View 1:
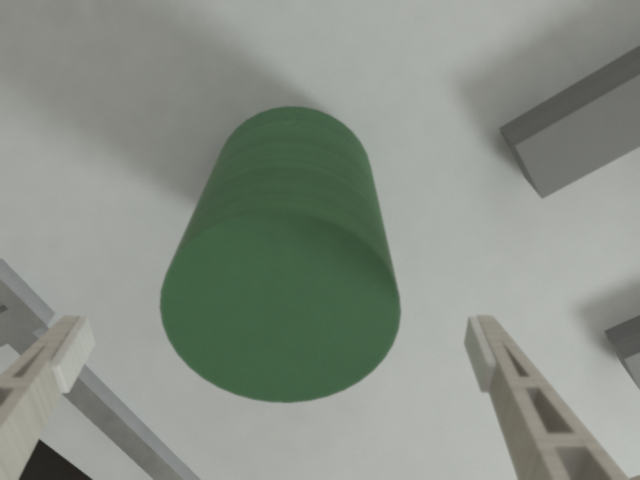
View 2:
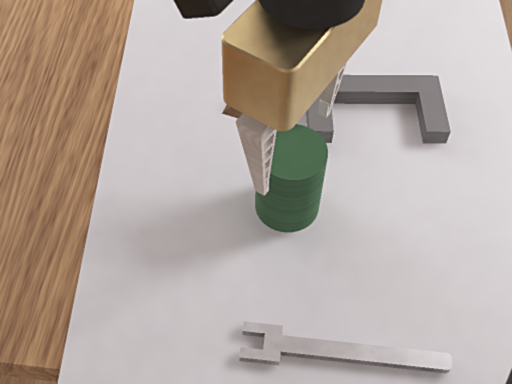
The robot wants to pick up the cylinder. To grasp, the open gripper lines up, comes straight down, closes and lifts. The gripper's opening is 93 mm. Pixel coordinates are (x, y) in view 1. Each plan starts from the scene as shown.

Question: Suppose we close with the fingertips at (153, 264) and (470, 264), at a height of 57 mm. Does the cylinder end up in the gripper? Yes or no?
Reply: Yes

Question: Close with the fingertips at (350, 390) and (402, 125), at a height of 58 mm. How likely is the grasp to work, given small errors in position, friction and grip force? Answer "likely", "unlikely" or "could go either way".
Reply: unlikely

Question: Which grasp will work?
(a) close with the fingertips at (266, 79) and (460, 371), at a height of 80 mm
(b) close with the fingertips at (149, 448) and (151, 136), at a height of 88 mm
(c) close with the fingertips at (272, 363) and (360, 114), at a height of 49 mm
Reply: (c)
